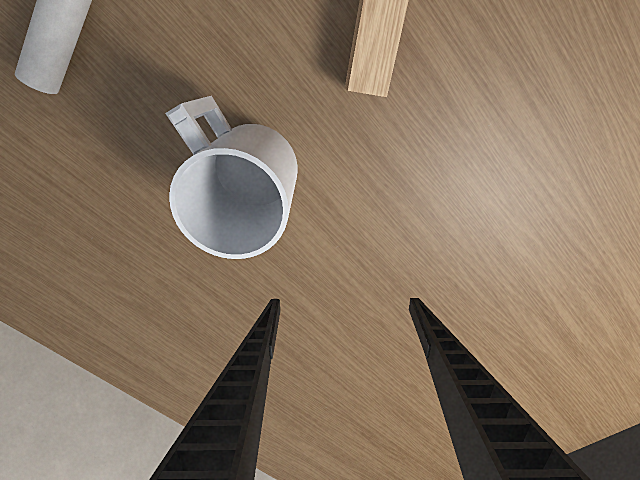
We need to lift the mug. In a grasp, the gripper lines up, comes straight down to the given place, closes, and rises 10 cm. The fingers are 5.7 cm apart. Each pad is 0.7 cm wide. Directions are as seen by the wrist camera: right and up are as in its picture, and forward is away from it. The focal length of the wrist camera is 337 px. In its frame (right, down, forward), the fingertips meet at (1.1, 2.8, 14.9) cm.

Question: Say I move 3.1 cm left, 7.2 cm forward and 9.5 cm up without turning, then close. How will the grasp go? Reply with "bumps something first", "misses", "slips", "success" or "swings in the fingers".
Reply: bumps something first

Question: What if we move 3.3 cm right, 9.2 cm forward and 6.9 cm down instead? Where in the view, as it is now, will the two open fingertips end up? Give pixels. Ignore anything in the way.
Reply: (341, 376) and (421, 375)

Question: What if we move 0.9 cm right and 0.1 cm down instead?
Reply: (301, 306) and (430, 305)

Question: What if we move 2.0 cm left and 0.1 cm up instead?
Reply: (234, 303) and (363, 302)

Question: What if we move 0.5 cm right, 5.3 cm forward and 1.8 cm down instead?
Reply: (298, 317) and (393, 316)

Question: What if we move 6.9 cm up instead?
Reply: (280, 148) and (409, 146)

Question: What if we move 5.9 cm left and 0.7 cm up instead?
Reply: (146, 289) and (275, 288)

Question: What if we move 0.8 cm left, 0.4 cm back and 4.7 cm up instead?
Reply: (261, 197) and (393, 196)

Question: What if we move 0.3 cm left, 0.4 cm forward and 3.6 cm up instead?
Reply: (274, 223) and (399, 222)
